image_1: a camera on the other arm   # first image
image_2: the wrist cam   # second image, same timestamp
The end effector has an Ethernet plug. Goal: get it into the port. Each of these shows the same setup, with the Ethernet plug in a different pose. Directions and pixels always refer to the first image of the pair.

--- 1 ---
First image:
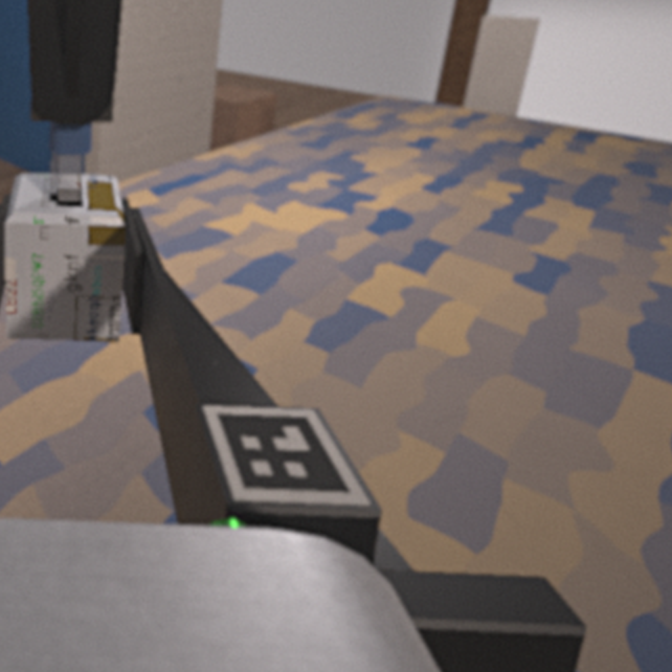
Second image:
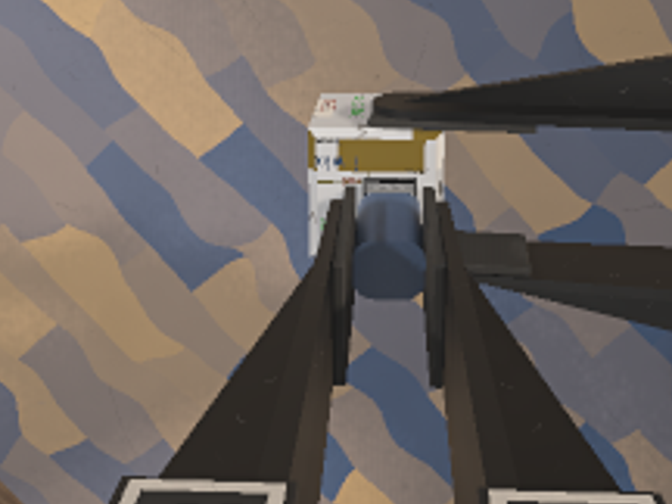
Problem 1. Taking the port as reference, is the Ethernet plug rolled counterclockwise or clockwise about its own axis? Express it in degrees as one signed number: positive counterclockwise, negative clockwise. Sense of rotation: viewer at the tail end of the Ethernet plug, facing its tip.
0
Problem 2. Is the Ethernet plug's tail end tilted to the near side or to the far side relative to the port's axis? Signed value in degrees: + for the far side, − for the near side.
0
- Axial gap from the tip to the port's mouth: 1 mm

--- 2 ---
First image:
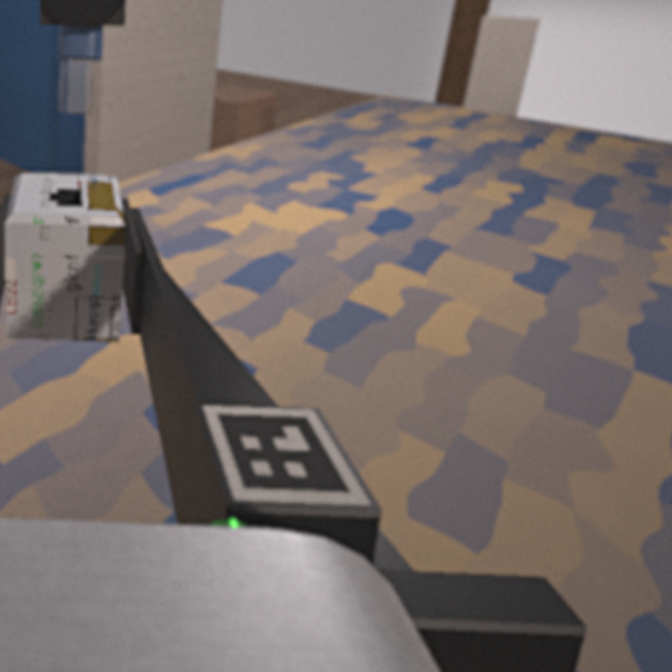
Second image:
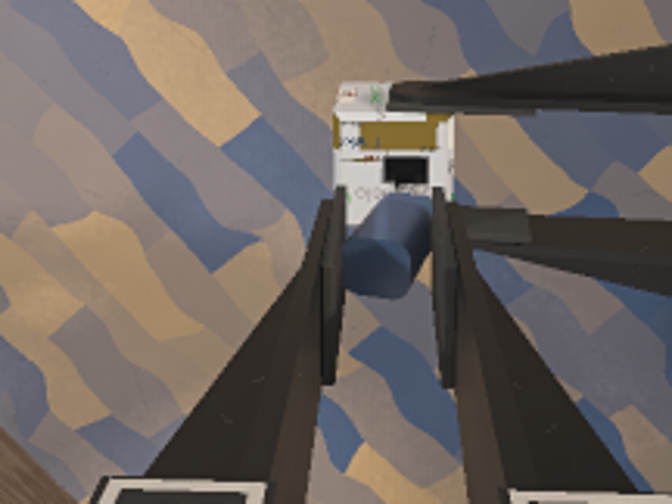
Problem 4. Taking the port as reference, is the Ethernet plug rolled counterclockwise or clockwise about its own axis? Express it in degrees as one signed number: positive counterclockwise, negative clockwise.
0
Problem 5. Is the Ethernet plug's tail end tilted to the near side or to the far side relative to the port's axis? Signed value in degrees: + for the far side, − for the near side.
14
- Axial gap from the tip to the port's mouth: 28 mm

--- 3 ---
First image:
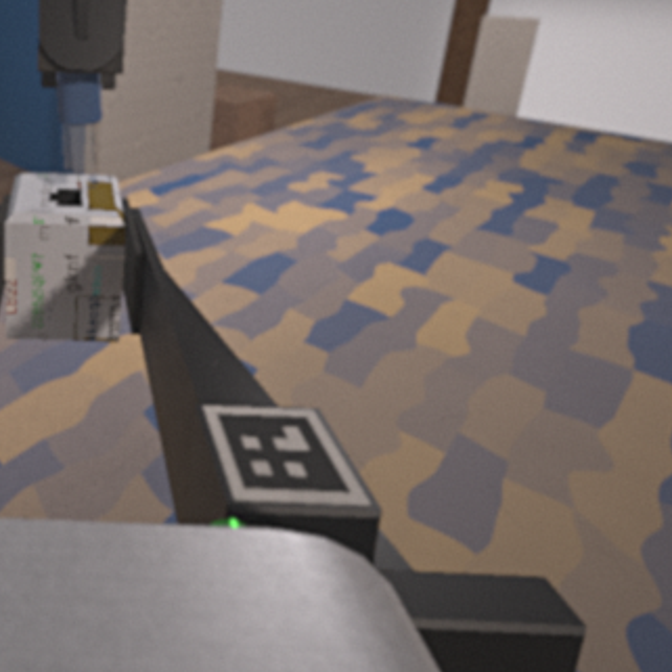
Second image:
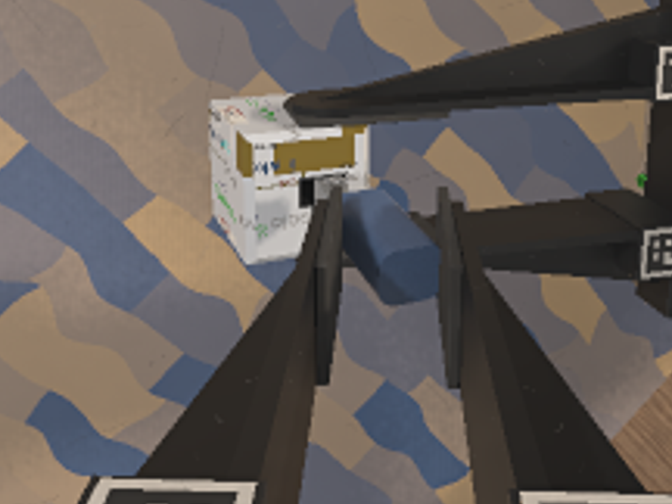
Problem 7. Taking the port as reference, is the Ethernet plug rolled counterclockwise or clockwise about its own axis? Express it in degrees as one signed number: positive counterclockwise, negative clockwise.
1
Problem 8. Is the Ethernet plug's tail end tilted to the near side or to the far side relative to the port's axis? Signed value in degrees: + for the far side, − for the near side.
1
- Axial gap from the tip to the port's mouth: 10 mm
